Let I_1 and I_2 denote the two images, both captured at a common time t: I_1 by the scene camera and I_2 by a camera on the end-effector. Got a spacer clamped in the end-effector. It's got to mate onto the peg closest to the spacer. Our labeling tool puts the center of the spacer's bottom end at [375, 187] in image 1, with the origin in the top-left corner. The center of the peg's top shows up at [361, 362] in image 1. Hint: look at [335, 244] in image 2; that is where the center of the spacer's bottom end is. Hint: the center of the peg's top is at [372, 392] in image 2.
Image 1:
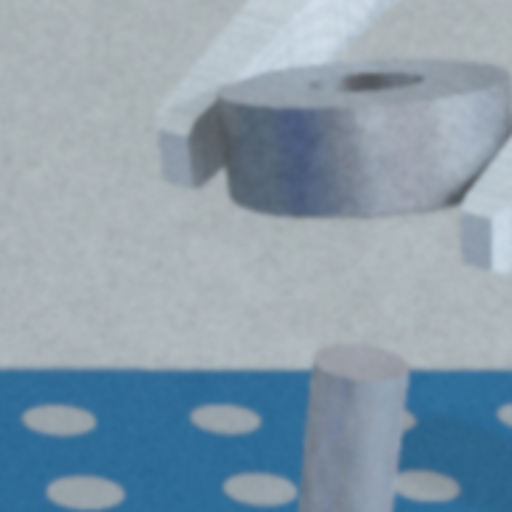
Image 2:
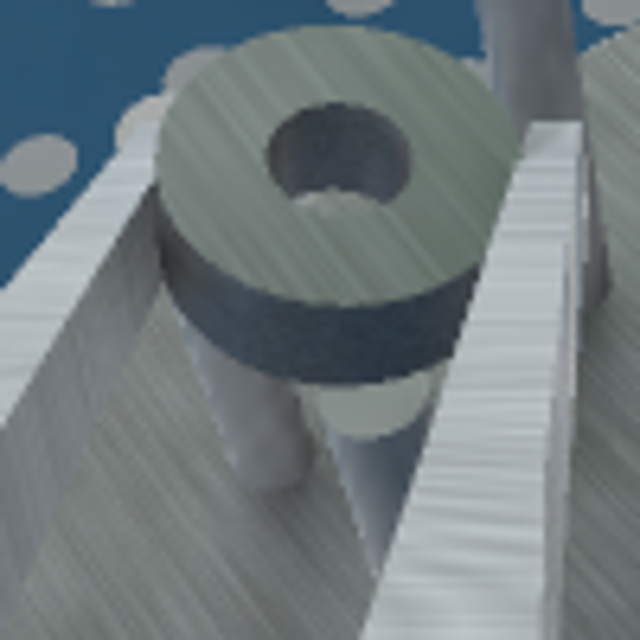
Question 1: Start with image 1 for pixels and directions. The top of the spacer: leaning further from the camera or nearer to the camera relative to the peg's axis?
further
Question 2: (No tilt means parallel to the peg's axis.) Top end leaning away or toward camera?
away
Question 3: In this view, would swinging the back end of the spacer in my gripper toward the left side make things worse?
Yes
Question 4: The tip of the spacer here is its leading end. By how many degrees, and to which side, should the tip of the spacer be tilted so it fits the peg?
11° to the left
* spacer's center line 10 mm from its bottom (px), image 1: [365, 82]
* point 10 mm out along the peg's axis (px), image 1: [371, 267]
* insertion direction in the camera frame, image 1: [-0.17, 0.89, 0.43]
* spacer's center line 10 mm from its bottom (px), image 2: [339, 158]
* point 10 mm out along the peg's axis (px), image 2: [350, 315]
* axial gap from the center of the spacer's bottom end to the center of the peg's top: 18.1 mm
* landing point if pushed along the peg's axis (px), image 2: [376, 389]
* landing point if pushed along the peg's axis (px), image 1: [357, 362]
